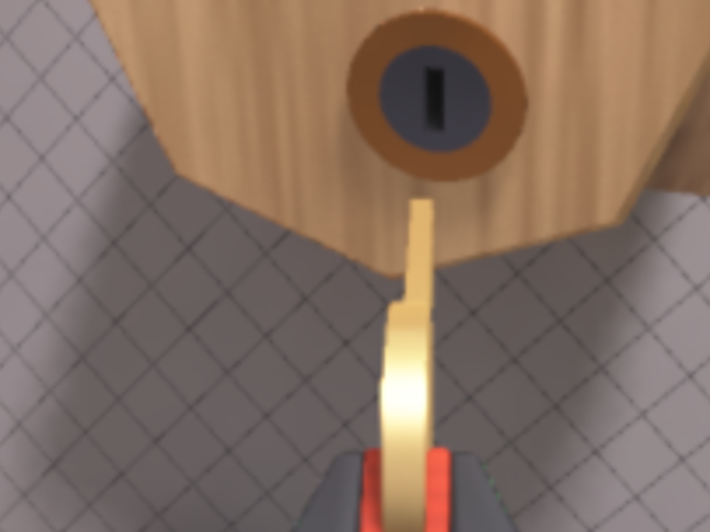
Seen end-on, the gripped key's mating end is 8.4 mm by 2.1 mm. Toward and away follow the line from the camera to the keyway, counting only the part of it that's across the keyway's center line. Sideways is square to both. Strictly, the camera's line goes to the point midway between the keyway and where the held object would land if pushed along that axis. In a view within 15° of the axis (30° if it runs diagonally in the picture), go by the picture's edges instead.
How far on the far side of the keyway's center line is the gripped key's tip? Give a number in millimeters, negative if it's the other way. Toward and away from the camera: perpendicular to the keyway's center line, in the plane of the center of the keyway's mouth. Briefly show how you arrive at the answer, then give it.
Tip at [423, 221], keyway at [434, 99]
Gap along the axis ≈ 24.4 mm
Pushed straight in, it lands at [473, 128]
Its miss has a component of 5.2 px away from the camera
Scale that way ≈ 7.17 px/mm
Offset = 5.2 / 7.17 = 0.7 mm
Answer: 0.7
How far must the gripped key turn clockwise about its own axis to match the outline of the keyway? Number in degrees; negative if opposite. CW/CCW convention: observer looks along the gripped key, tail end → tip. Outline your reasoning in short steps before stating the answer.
Across its tip, its midline runs from [413, 221] to [433, 221]
Matched to the keyway, that would run from [413, 221] to [433, 221]
So it's rolled about 0°
Answer: 0
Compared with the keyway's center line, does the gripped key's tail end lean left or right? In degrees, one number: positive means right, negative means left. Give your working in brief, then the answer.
Tip at [423, 221]
30 mm back along its center line: [414, 382]
If it were straight, that would be at [338, 377]
The difference has a component of 67.9 px right
At about 11.06 px/mm, that's 67.9 / 11.06 = 6.1 mm
Its tail end leans asin(6.1 / 30) = 12° that way, so its tip points left
Answer: 12
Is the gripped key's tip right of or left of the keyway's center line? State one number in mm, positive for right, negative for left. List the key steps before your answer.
Tip at [423, 221], keyway at [434, 99]
Gap along the axis ≈ 24.4 mm
Pushed straight in, it lands at [473, 128]
Its miss has a component of 48.6 px right
Scale that way ≈ 8.12 px/mm
Offset = 48.6 / 8.12 = 6.0 mm
Answer: 6.0
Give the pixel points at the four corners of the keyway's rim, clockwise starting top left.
[424, 66], [443, 68], [444, 132], [425, 130]
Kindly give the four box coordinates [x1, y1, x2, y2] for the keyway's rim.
[424, 66, 444, 132]
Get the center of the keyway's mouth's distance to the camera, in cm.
17.0 cm
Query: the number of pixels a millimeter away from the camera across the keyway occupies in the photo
7.2
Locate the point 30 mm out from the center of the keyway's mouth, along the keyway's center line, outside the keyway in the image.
[363, 212]
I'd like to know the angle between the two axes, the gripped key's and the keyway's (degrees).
13 degrees
